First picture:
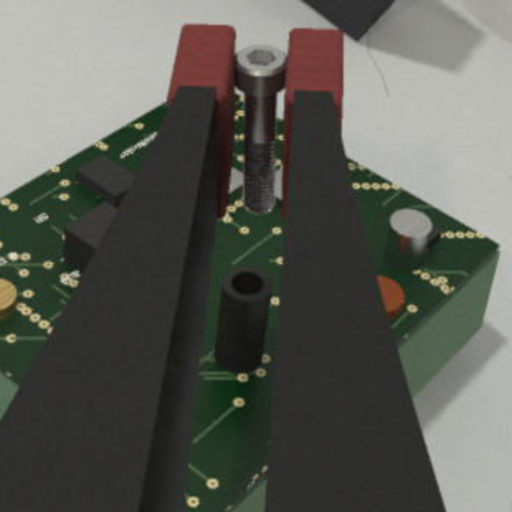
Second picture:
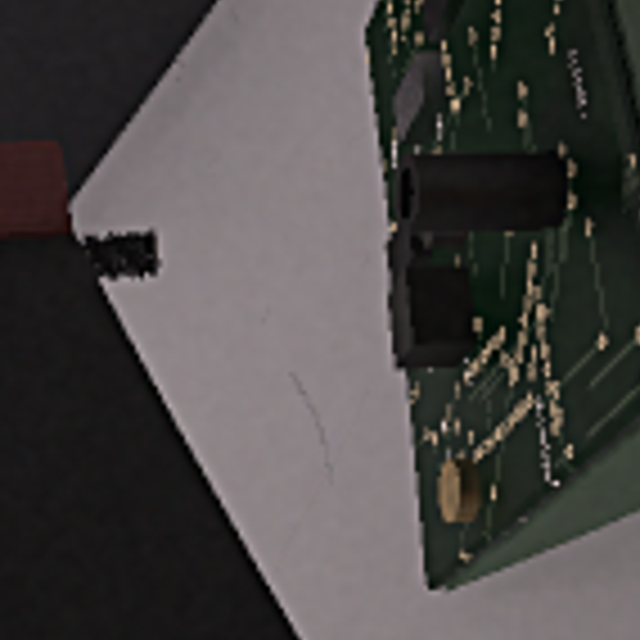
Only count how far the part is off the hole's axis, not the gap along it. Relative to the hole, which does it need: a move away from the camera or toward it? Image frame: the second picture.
away

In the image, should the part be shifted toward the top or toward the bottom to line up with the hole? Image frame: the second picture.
Toward the top

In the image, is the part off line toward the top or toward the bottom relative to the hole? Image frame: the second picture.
Toward the bottom

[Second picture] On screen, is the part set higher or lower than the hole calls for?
lower
